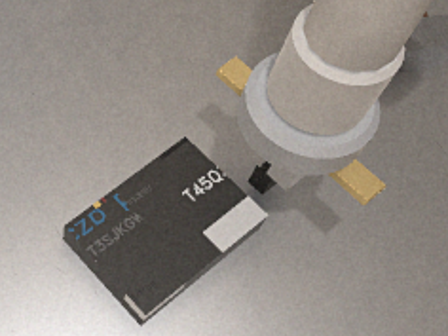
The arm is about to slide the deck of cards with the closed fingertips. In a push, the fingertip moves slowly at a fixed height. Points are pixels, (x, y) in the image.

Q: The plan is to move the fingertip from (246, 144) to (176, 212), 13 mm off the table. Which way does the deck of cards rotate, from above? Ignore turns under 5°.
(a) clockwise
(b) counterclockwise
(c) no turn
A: c
